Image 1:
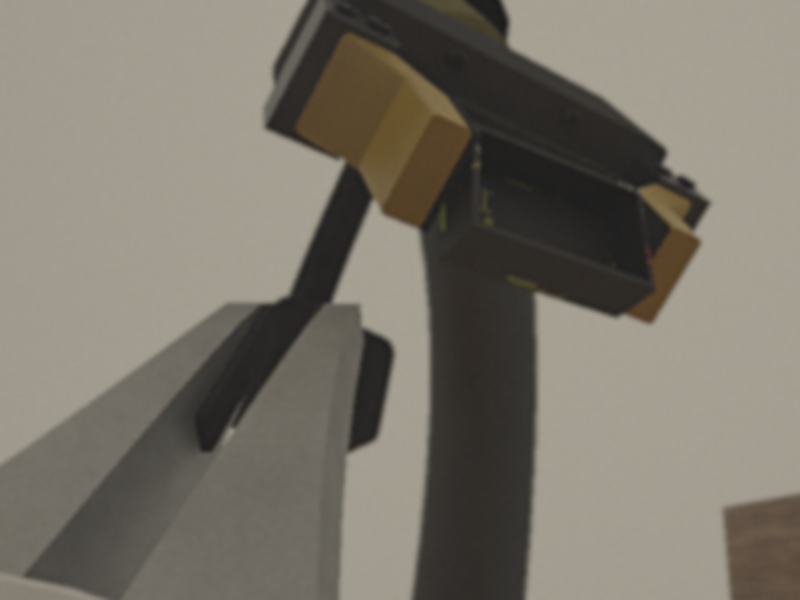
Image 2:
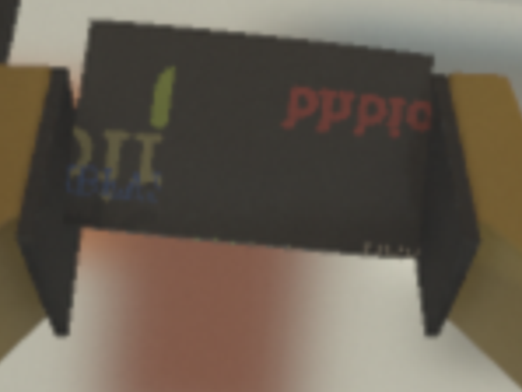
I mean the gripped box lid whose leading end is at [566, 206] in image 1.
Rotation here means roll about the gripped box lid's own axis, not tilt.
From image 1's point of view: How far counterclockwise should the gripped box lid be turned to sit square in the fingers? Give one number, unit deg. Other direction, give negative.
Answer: -5
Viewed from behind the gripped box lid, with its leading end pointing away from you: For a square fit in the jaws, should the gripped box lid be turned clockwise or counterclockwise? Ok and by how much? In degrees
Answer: 5 degrees counterclockwise
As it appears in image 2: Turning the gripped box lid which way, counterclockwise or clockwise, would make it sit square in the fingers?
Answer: Counterclockwise
